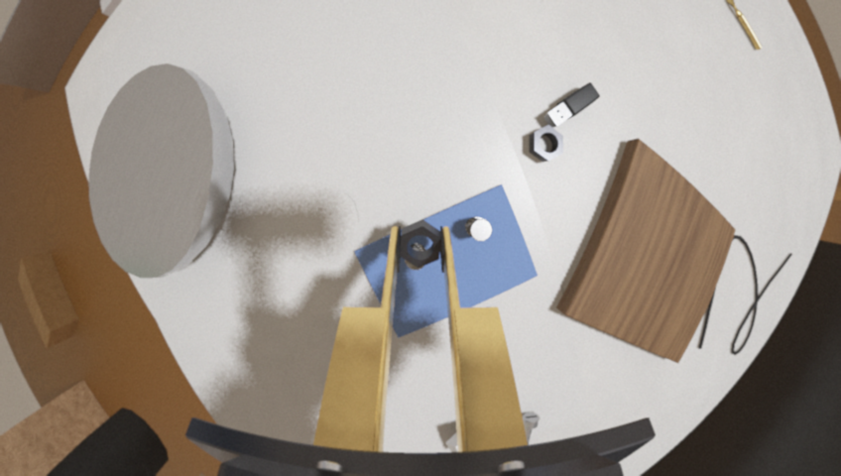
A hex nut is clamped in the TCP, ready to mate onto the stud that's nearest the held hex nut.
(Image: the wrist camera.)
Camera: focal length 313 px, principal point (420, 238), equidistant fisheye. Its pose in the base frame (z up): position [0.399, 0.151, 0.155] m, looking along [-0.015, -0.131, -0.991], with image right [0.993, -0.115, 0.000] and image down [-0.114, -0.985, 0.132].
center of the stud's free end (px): (415, 259)
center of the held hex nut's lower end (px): (420, 239)
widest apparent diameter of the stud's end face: 22 px
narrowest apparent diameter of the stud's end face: 21 px
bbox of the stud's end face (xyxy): [405, 249, 426, 270]
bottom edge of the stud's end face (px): (415, 270)
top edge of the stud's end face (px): (415, 249)
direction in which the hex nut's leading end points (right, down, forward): [0.01, -0.38, 0.92]
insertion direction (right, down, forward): [0.00, -0.13, 0.99]

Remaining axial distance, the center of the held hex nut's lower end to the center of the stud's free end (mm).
Can't tell exactly from nearly end-on: probably 0 to 11 mm. A look from the side would settle it.
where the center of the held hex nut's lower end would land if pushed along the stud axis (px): (420, 238)

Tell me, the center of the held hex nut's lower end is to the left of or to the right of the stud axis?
right

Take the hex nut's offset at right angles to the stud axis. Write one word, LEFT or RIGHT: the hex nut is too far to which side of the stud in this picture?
RIGHT

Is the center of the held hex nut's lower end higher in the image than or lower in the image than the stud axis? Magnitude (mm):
10 mm higher

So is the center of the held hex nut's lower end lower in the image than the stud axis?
no

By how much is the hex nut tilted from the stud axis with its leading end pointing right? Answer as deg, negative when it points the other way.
1

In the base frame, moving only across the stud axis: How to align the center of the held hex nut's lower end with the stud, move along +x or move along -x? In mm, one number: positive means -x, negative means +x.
3

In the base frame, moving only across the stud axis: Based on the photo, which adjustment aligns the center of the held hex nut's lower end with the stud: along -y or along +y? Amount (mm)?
9 mm -y

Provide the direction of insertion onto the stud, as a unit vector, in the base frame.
[0.00, 0.00, -1.00]

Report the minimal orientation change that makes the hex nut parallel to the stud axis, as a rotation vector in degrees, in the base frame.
[-15, 2, 0]

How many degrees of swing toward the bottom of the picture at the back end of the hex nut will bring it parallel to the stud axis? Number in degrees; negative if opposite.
-15

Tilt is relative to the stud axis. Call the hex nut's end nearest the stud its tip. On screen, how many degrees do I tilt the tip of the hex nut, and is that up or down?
15°, down
